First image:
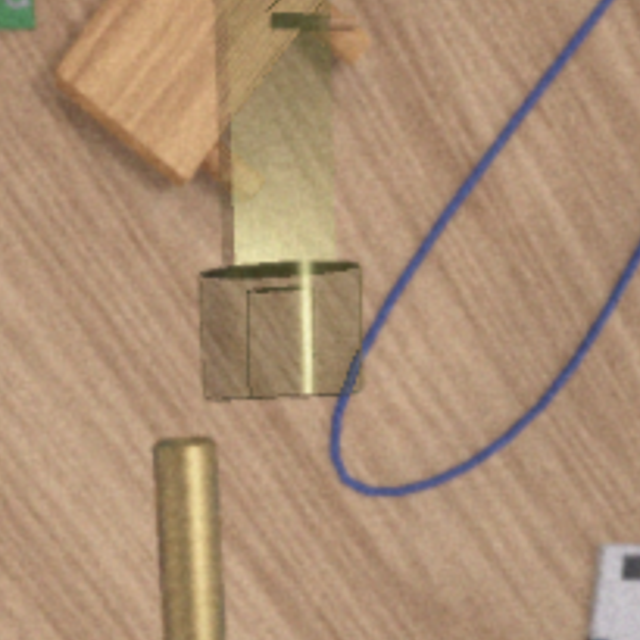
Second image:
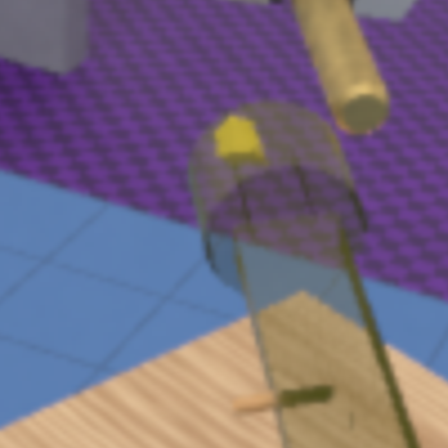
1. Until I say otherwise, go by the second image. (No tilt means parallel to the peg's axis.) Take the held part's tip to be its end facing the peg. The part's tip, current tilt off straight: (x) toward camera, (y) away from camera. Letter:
y
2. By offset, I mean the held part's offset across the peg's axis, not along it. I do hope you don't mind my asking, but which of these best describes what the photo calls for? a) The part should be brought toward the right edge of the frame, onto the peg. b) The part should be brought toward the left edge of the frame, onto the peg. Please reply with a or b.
a
